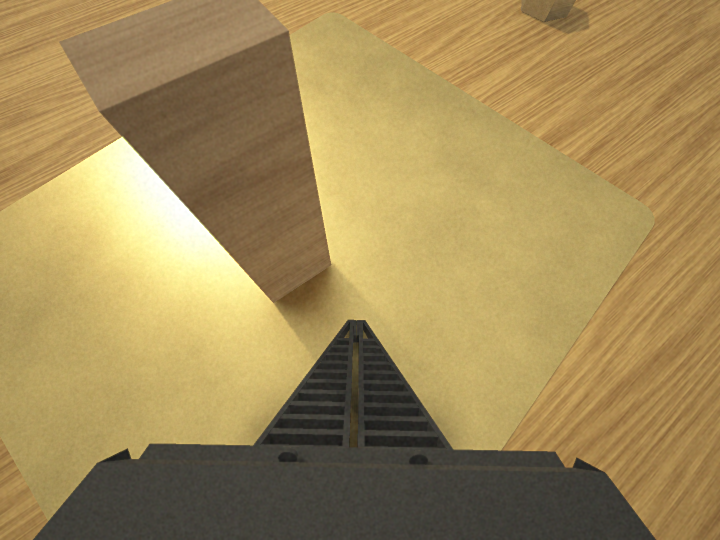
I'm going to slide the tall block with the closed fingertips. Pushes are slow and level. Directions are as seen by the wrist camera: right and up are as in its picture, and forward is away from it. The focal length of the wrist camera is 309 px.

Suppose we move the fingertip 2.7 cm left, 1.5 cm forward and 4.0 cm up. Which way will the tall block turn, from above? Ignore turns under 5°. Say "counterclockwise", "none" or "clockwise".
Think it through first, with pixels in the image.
The push goes from [356, 323] to [309, 247].
In the image, it goes mostly up.
The center of mass is at [262, 208]. Projected to the push's height, it's at [290, 264].
The push's line passes right of the center of mass.
Pushing up, right of the center of mass, turns it counterclockwise.
Answer: counterclockwise
